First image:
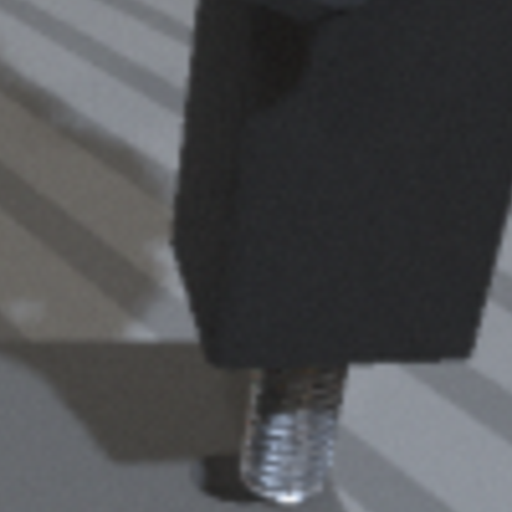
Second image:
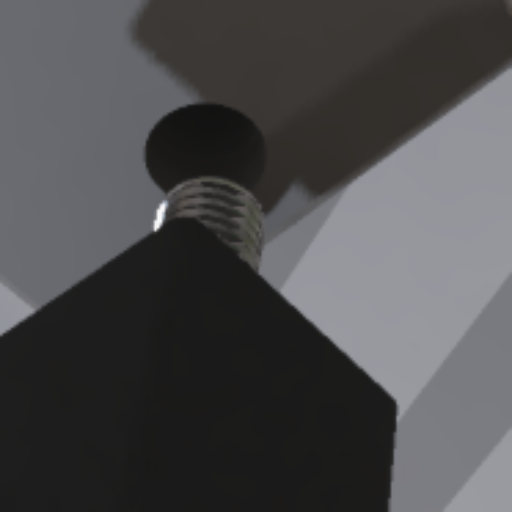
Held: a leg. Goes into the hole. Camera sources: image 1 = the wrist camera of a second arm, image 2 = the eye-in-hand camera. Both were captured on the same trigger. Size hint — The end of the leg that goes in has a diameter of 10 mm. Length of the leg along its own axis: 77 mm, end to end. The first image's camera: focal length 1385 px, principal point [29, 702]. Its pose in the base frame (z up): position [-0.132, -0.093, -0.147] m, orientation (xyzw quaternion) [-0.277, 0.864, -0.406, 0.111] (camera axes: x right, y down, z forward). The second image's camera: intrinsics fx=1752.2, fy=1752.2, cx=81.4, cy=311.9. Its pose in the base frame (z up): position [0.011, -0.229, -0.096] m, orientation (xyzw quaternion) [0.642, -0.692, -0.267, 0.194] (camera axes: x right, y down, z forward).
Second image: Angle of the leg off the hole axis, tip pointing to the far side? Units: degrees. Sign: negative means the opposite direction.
-3
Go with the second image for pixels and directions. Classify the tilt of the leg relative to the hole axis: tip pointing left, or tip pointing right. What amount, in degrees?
6° right
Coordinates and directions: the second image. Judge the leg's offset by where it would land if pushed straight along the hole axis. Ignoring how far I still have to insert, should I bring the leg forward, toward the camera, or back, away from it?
I should bring it forward.
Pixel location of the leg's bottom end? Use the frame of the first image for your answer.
[282, 476]
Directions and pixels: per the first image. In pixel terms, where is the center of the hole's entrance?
[236, 477]
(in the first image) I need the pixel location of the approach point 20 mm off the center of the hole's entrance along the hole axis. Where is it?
[260, 312]
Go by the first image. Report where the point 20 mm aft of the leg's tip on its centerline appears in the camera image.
[310, 317]
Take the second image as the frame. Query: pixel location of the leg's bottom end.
[212, 216]
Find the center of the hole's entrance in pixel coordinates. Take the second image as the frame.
[205, 155]
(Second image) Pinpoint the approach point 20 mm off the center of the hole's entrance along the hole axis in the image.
[200, 290]
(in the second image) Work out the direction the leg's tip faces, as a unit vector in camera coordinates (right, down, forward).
[0.17, -0.65, 0.74]
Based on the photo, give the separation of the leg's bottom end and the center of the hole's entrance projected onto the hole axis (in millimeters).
2
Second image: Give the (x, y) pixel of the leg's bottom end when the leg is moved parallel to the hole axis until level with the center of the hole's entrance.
[212, 204]
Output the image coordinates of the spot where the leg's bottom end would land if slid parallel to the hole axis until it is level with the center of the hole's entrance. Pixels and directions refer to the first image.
[279, 491]
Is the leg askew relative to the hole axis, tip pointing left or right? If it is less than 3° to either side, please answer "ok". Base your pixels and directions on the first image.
ok
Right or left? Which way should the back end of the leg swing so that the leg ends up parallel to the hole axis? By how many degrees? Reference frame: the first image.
0°
